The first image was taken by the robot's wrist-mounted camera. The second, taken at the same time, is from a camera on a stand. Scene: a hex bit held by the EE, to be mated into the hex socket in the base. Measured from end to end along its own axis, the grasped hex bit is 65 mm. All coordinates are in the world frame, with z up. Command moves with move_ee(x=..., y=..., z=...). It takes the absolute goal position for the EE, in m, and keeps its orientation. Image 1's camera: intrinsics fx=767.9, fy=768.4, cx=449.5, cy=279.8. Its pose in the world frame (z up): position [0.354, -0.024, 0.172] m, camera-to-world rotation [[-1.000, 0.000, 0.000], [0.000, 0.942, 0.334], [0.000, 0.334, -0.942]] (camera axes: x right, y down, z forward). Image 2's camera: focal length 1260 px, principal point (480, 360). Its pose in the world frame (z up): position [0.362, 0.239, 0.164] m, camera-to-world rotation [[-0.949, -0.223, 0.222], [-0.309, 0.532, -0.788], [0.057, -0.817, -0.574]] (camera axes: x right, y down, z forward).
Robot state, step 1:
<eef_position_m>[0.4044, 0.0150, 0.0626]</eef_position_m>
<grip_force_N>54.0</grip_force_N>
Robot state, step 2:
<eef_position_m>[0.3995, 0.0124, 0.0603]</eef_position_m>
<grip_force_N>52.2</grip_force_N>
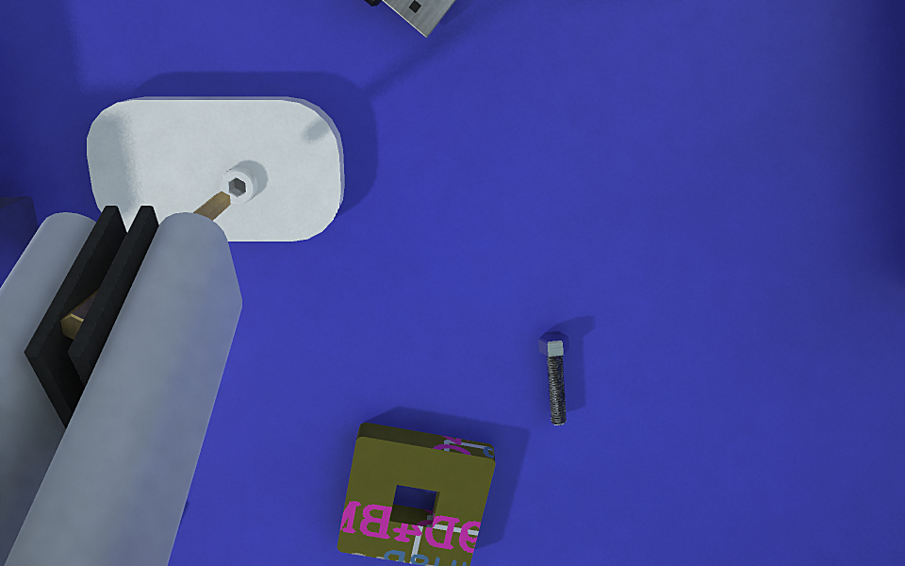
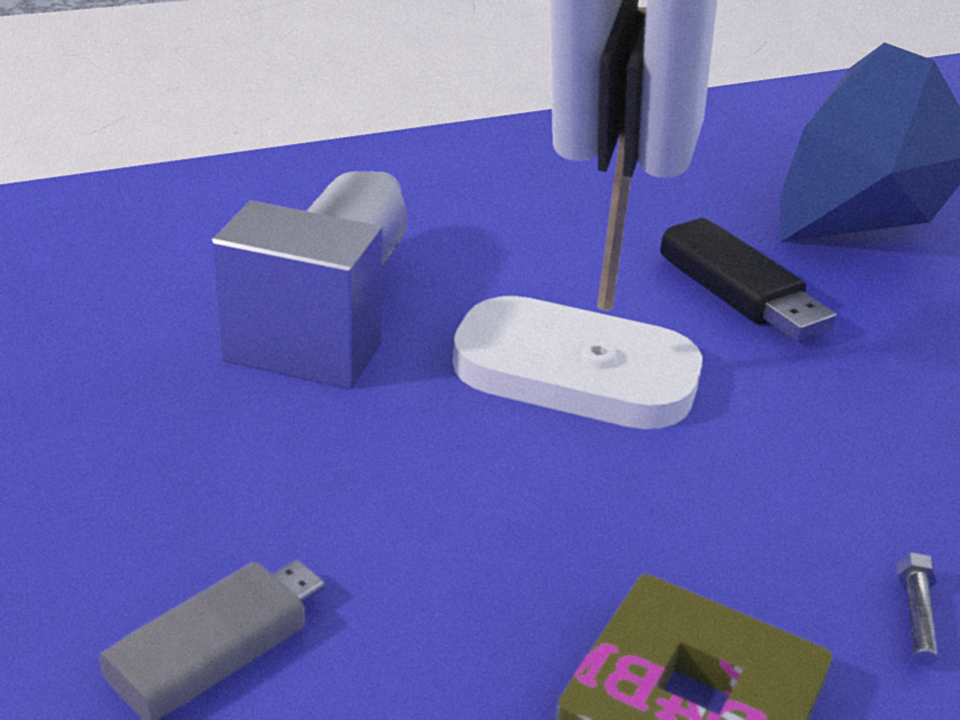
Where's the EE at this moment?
[0.3995, 0.0124, 0.0603]

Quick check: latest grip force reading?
52.2 N

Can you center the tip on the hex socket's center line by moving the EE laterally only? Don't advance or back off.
move_ee(x=0.3996, y=0.0124, z=0.0603)

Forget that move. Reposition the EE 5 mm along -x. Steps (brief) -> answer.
Now at [0.3995, 0.0124, 0.0603]
Move by [-0.0050, 0.0000, 0.0000]
x: 0.3995 - 0.0050 = 0.3945
y: 0.0124 + 0.0000 = 0.0124
z: 0.0603 + 0.0000 = 0.0603
So: move_ee(x=0.3945, y=0.0124, z=0.0603)
